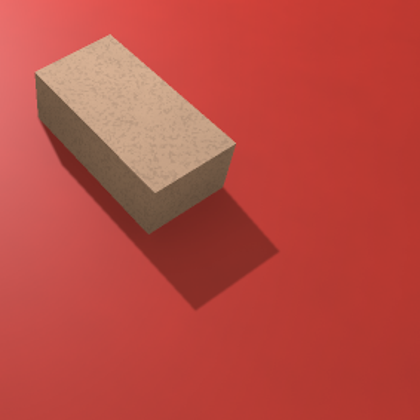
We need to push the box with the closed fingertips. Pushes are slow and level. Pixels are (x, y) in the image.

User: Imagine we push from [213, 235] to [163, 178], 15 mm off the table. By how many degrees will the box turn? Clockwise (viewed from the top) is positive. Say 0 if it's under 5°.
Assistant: 0
